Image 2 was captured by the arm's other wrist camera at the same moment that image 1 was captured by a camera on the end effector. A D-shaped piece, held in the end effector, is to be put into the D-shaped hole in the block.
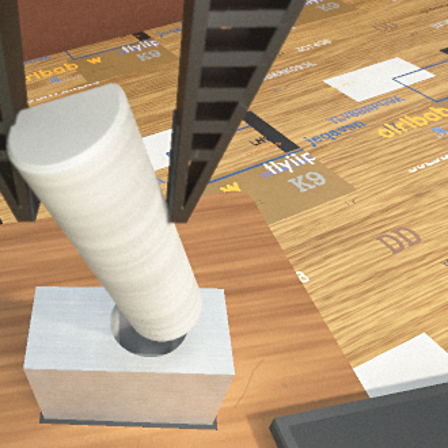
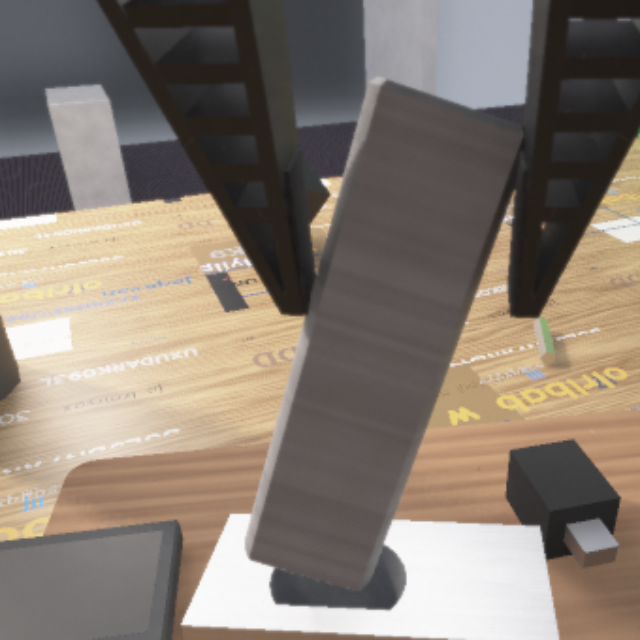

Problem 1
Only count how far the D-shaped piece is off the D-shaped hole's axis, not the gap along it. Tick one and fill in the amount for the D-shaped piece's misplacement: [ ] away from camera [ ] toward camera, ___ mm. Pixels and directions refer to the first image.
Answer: Away from camera, 2.6 mm

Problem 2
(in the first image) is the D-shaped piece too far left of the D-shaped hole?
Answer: no

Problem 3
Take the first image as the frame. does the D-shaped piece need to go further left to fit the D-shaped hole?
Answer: yes

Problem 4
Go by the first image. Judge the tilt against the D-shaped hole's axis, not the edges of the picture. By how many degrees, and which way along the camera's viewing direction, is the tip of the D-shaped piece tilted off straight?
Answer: 8° away from the camera

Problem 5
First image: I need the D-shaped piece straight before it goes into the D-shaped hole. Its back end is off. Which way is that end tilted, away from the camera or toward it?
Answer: Toward the camera.

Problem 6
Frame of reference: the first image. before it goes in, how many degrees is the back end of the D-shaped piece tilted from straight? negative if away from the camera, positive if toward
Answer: +8°

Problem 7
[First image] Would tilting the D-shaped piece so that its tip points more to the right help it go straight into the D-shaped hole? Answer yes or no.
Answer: no
